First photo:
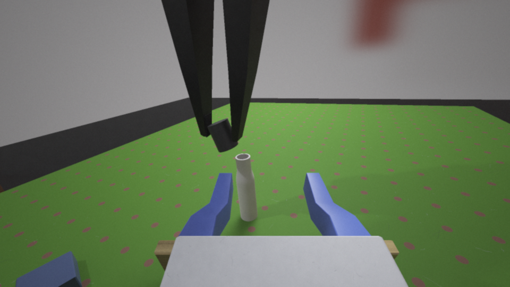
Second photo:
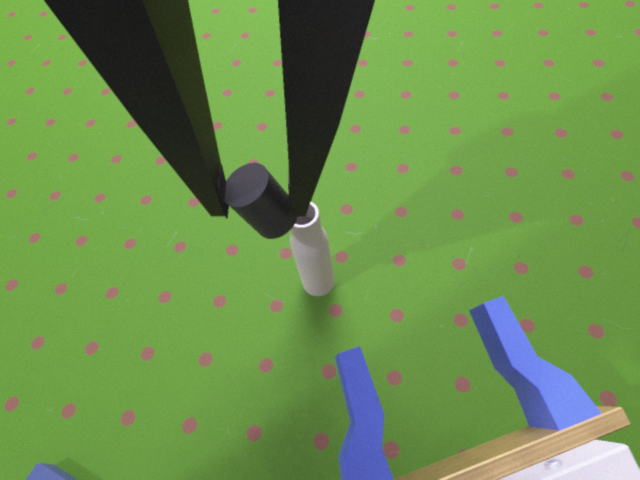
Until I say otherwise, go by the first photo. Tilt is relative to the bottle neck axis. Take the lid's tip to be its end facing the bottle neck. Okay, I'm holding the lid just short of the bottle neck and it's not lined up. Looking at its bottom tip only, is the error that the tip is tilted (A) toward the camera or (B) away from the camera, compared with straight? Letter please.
A

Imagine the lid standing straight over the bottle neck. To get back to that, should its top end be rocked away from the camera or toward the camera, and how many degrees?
Toward the camera, 9 degrees.

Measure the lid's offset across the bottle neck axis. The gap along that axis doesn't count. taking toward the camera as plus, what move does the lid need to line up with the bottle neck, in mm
-5.9 mm

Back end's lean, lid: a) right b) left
b

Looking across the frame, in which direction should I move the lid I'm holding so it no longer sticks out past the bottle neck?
To the right.
